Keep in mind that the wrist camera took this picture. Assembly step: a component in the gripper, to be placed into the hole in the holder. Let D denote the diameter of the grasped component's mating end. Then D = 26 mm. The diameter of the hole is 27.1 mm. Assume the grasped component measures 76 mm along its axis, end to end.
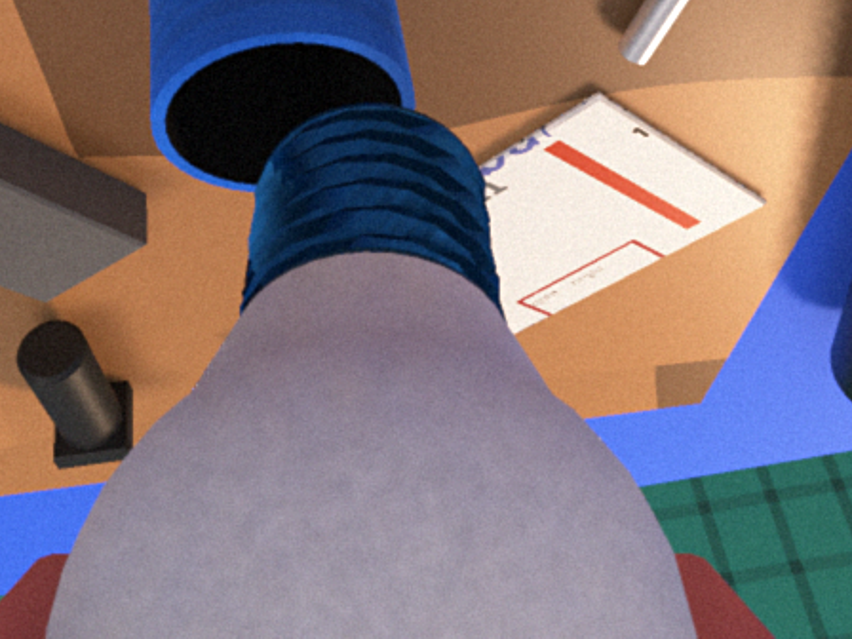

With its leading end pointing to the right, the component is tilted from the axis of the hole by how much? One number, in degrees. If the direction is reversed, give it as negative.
6
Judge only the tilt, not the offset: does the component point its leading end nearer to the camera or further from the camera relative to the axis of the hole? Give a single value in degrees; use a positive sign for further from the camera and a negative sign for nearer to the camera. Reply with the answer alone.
22
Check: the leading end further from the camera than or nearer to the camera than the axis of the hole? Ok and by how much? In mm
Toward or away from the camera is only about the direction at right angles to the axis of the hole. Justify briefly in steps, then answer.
Leading end at [371, 194], hole at [285, 119]
Gap along the axis ≈ 8.9 mm
Pushed straight in, it lands at [361, 130]
Its miss has a component of 20.5 px further from the camera
Scale that way ≈ 5.09 px/mm
Offset = 20.5 / 5.09 = 4.0 mm
So: further, 4.0 mm
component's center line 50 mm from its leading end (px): [371, 603]
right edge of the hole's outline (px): [402, 104]
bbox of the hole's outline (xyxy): [165, 42, 402, 185]
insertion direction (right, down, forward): [-0.13, -0.77, 0.62]
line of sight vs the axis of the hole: 53°
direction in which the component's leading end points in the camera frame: [0.00, -0.50, 0.87]
